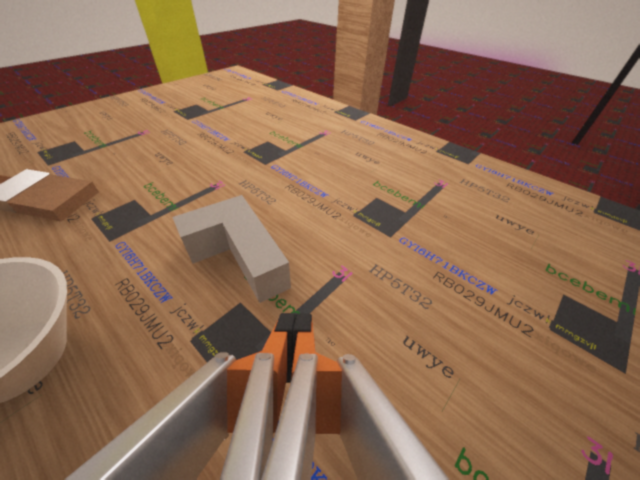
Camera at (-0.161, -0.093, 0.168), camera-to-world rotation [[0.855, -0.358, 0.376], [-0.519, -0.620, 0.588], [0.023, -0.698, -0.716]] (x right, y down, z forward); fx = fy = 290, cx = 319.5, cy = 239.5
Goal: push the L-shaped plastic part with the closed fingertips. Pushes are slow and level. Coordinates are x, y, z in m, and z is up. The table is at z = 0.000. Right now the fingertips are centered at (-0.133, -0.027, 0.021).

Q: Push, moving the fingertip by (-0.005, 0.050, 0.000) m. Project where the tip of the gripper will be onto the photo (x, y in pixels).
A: (251, 275)

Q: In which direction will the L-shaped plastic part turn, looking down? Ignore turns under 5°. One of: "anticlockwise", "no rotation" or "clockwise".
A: no rotation
